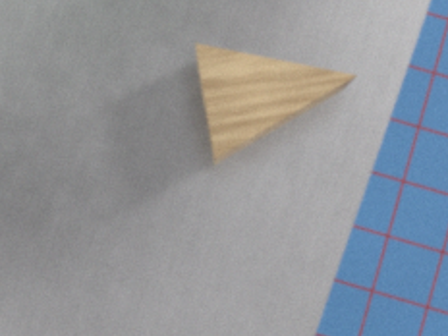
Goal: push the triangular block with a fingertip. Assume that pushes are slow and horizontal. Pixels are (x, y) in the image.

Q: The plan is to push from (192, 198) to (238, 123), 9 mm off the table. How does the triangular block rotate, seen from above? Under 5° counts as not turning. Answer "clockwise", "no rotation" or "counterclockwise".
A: no rotation
